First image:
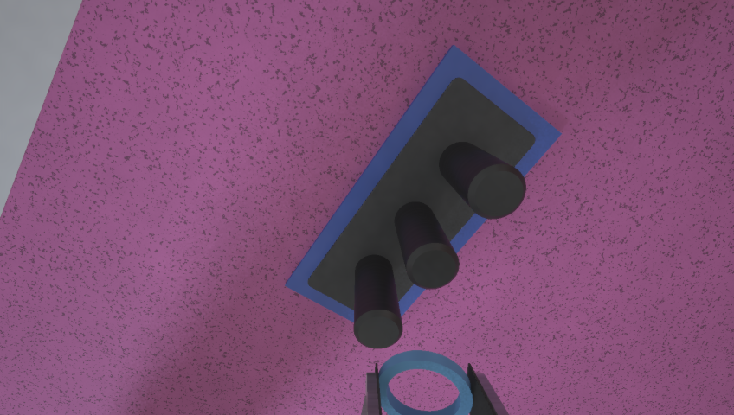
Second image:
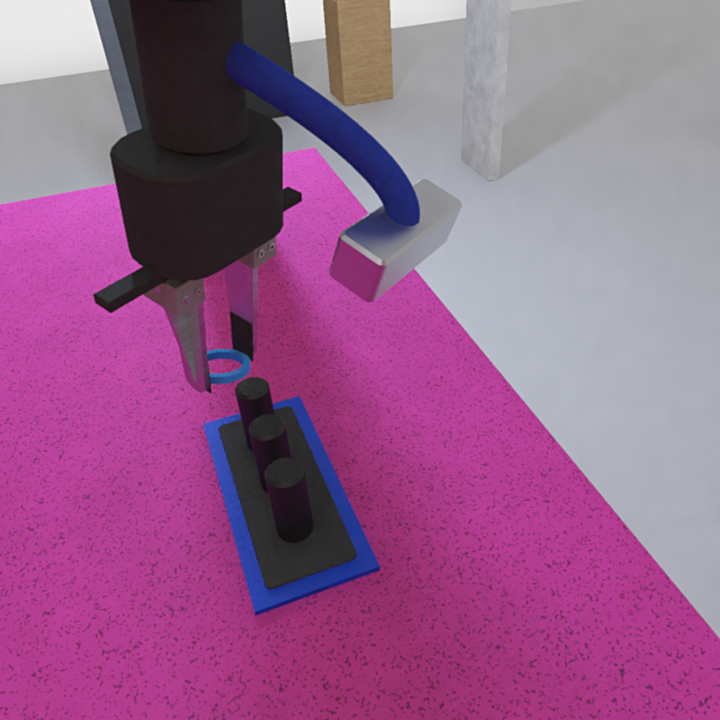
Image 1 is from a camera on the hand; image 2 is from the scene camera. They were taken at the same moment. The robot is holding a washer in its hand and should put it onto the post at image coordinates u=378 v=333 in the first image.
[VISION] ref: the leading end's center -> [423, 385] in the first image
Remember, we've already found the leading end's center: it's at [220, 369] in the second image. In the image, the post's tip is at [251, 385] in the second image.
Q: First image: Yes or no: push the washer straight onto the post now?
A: No. Tilt the washer's back end 11 deg right, pivoting on its leading end. Shift the washer 14 mm left and 8 mm closer to the camera. Then push it straight on.

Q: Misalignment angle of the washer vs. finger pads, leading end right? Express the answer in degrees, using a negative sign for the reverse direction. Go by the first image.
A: 11
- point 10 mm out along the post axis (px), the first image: [380, 351]
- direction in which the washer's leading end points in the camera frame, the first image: [0.18, -0.36, 0.92]
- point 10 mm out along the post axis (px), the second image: [248, 373]
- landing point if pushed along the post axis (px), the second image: [227, 396]
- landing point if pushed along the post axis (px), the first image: [414, 342]

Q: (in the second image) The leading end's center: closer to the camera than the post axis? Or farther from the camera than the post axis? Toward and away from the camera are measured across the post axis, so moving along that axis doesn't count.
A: closer

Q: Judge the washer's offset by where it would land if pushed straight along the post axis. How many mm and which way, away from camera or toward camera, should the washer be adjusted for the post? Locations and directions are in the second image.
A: 5 mm away from the camera.

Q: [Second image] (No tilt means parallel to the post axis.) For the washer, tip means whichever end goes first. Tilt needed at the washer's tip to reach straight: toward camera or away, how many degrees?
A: Away, 8°

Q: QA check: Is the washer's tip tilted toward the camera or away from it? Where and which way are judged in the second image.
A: The tip is tilted 8° toward the camera.

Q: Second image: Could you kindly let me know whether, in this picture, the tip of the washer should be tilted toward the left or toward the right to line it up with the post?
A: The tip should be tilted toward the right.
